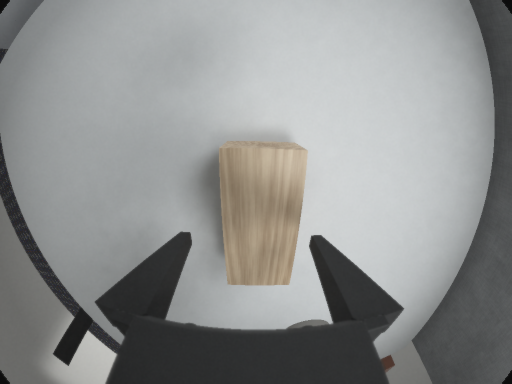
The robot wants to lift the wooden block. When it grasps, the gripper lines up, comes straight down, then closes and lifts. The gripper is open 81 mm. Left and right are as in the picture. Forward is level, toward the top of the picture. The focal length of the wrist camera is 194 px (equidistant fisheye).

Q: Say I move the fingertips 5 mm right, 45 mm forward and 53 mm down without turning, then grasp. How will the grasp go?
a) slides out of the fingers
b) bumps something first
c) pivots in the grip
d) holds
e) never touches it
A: d
